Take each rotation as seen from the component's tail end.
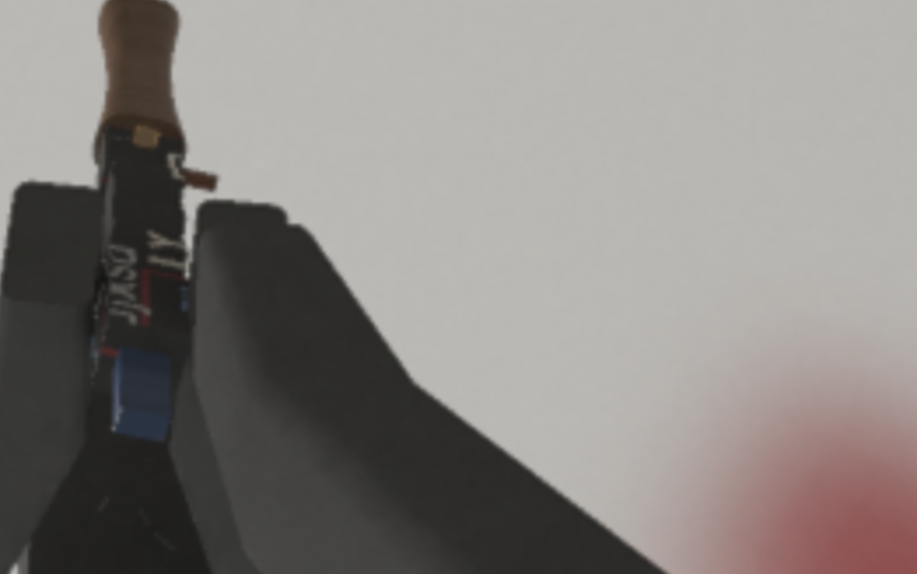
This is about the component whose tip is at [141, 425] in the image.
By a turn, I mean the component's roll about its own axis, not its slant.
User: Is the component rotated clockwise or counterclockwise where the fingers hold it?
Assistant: counterclockwise
